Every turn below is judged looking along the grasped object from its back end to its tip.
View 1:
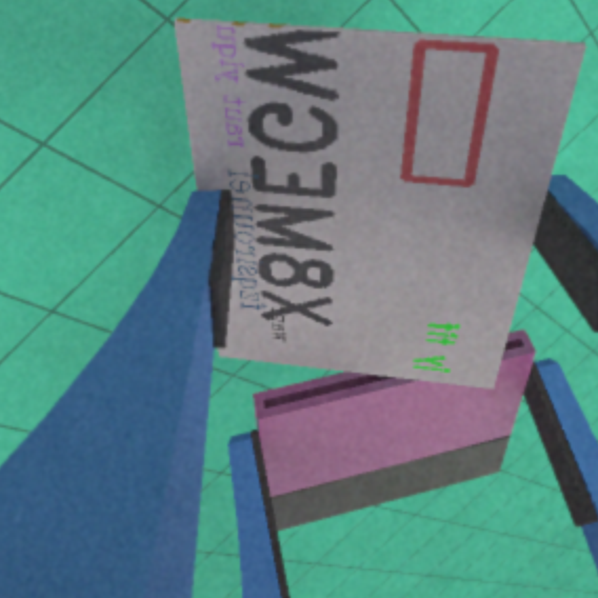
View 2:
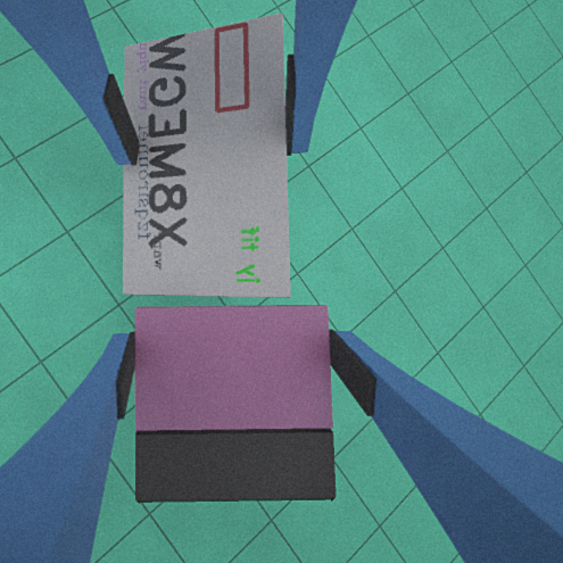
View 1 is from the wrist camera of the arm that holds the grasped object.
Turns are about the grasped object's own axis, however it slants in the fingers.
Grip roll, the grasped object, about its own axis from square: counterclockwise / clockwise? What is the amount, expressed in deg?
9 deg clockwise

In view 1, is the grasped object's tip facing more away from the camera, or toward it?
away
